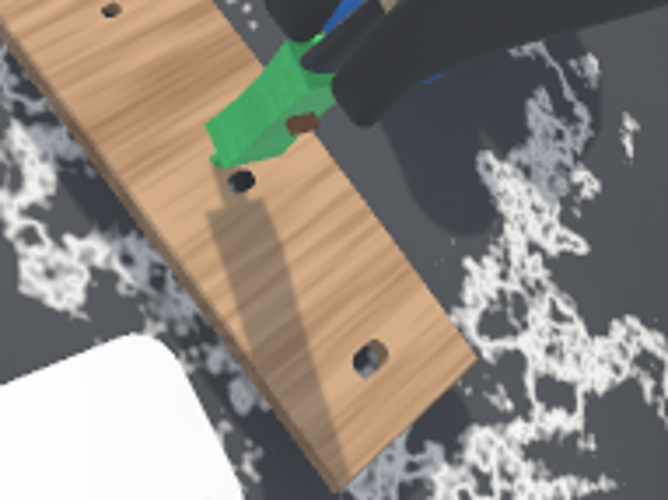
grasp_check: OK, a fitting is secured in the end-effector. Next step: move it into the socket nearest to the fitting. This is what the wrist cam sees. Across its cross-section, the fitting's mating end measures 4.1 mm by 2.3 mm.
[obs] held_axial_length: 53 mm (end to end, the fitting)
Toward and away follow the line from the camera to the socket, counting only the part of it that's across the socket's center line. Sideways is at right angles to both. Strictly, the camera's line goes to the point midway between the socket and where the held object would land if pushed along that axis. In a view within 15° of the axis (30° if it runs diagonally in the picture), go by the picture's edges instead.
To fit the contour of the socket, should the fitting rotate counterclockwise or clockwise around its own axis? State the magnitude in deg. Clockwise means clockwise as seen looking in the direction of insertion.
Can't tell exactly from this view: probably between 11° counterclockwise and 44° counterclockwise. A closer look or another angle would help.
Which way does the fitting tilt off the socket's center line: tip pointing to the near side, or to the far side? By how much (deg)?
0°
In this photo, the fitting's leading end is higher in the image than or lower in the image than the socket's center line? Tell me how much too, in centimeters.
higher, 0.37 cm
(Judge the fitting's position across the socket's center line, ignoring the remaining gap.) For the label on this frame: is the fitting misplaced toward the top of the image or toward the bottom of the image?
Top
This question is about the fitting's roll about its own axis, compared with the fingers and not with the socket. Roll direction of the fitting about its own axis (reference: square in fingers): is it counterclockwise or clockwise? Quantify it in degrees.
Hard to tell from this view: probably between 23° clockwise and 10° counterclockwise. A closer look or another angle would help.
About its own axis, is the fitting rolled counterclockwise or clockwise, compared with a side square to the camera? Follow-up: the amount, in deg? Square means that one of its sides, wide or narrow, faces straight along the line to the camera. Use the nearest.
Unclear from this view: somewhere between 38° clockwise and 4° clockwise. A closer look or another angle would help.
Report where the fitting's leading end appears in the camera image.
(223, 159)
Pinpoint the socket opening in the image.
(241, 181)
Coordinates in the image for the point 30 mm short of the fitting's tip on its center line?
(344, 44)
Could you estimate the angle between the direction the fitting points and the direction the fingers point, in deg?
26°
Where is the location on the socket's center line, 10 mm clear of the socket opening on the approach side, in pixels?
(278, 148)
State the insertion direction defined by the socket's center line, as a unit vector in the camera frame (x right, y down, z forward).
[-0.35, 0.40, 0.84]
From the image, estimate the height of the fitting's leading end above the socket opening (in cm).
0.02 cm
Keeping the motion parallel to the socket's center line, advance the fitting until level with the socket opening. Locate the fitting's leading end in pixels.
(222, 159)
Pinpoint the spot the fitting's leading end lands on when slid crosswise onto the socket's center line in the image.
(241, 181)
